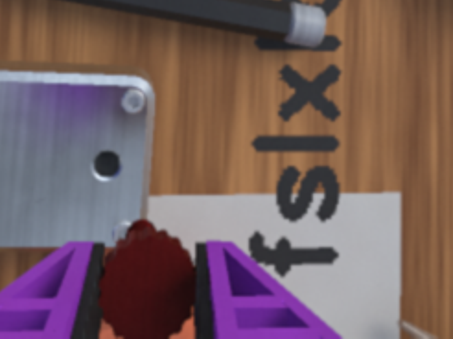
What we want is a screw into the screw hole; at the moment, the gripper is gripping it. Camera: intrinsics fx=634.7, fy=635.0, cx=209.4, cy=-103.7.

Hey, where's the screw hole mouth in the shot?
(106, 164)
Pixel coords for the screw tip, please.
(141, 235)
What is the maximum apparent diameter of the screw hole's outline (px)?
28
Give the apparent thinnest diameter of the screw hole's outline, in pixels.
26
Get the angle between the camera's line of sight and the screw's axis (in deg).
14.8
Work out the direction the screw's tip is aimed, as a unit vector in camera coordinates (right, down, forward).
[-0.14, 0.23, 0.96]
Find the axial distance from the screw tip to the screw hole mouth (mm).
38.3
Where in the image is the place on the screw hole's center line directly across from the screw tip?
(100, 233)
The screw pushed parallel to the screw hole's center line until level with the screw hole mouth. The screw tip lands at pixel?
(137, 167)
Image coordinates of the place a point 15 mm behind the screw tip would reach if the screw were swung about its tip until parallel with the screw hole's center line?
(143, 275)
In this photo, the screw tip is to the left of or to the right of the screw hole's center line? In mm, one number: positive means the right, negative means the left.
7.5
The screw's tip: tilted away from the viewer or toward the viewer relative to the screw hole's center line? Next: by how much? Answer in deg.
8.2 degrees away
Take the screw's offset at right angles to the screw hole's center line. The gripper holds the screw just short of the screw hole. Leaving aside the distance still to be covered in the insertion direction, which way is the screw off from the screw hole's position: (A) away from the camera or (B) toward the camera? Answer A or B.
A
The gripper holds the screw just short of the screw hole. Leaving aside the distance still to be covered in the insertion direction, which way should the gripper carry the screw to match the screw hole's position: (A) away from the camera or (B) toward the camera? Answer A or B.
B
